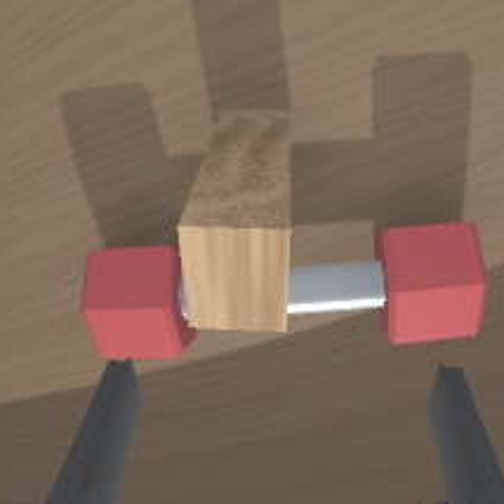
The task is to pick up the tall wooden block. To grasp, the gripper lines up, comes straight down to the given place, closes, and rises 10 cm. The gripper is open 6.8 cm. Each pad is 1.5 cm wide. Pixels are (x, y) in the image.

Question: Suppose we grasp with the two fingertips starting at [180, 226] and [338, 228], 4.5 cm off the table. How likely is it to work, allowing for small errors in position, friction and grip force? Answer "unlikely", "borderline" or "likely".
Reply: likely
